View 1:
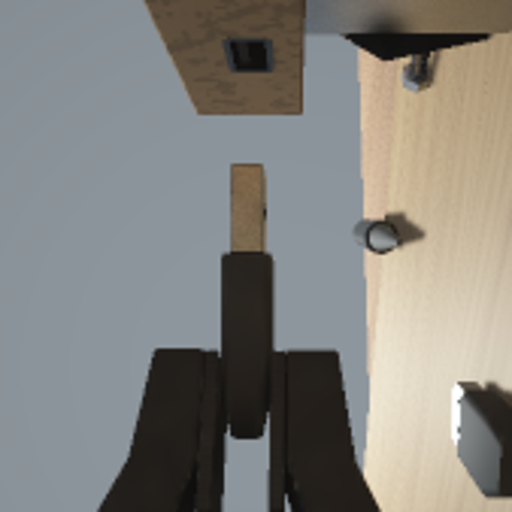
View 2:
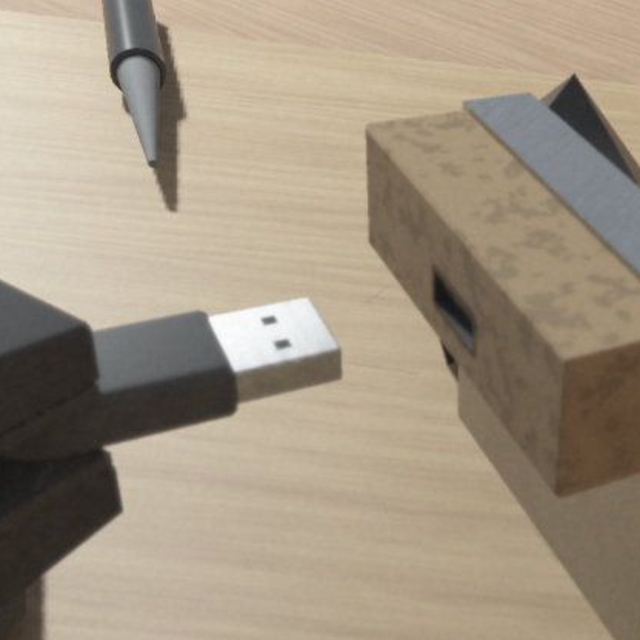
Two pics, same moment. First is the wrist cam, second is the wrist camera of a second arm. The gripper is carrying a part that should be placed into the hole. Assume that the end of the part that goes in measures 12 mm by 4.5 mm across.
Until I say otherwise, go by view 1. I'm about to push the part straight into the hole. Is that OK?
Yes. It's lined up and straight, so guide it straight in.
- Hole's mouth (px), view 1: (249, 56)
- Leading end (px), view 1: (249, 171)
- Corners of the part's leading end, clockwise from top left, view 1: (230, 163), (263, 163), (266, 179), (236, 179)
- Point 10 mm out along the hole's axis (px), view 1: (249, 128)
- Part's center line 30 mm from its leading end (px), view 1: (248, 382)
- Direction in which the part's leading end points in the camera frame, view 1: [0.01, -1.00, -0.06]
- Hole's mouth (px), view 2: (453, 309)
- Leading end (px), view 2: (325, 337)
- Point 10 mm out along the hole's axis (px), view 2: (375, 326)
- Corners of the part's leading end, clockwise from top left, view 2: (309, 296), (341, 348), (343, 380), (311, 327)
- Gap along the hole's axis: 16.1 mm
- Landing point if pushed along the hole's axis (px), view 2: (453, 309)
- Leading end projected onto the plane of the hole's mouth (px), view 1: (249, 56)
